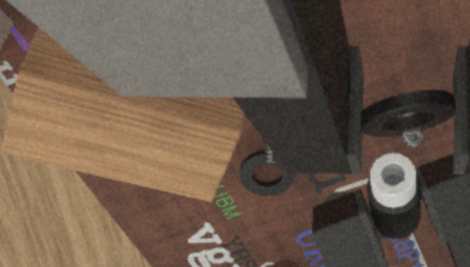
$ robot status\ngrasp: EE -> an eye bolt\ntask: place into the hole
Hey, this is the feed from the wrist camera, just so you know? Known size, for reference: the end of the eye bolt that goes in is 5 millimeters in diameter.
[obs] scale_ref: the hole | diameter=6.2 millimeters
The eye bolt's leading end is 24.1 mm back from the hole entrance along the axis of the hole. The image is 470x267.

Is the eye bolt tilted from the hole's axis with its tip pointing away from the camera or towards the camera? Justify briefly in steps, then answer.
If it were straight, the eye bolt would be seen about 24° from end-on
It's seen about 14° from end-on
Its rear end leans 24 - 14 = 10° towards the camera, so its tip points away from the camera
Answer: Away
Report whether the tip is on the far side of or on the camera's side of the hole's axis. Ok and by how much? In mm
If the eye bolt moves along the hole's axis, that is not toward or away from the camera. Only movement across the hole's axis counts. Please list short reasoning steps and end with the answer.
Tip at (413, 136), hole at (392, 173)
Gap along the axis ≈ 24.1 mm
Pushed straight in, it lands at (413, 174)
Its miss has a component of 1.5 px towards the camera
Scale that way ≈ 3.55 px/mm
Offset = 1.5 / 3.55 = 0.4 mm
Answer: Camera's side, 0.4 mm
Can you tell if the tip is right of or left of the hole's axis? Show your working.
Tip at (413, 136), hole at (392, 173)
Gap along the axis ≈ 24.1 mm
Pushed straight in, it lands at (413, 174)
Its miss has a component of 20.6 px right
Scale that way ≈ 3.79 px/mm
Offset = 20.6 / 3.79 = 5.4 mm
Answer: Right
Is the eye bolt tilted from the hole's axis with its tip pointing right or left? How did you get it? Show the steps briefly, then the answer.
Tip at (413, 136)
20 mm back along its center line: (407, 113)
If it were straight, that would be at (412, 97)
The difference has a component of 5.7 px left
At about 4.76 px/mm, that's 5.7 / 4.76 = 1.2 mm
Its rear end leans asin(1.2 / 20) = 3° that way, so its tip points right
Answer: Right
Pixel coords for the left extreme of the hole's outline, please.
(381, 174)
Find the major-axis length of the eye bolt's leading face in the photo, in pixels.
20 px
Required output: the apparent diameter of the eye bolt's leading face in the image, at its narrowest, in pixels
20 px
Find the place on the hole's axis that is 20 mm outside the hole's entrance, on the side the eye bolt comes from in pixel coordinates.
(390, 143)
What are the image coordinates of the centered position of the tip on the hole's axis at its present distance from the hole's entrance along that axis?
(389, 136)
